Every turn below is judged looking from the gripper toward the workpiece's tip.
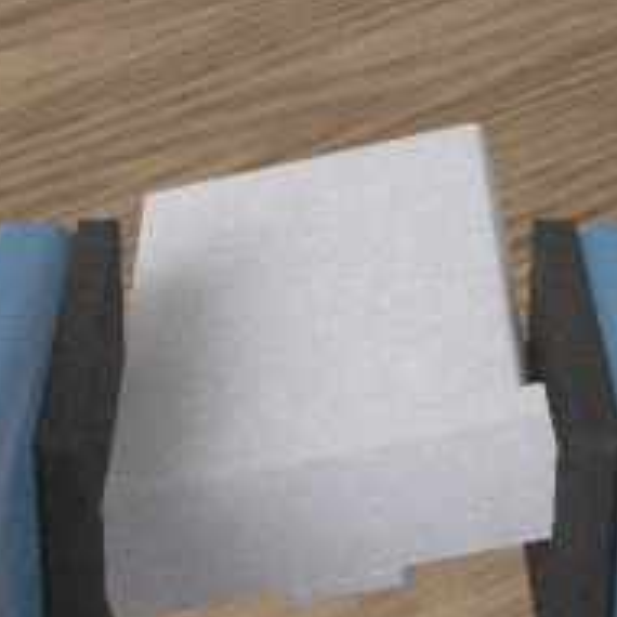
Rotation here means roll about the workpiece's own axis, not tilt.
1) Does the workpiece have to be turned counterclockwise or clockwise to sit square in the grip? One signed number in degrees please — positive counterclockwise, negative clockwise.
-13.9

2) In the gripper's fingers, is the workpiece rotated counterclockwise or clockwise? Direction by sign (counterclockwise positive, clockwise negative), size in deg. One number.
+13.9
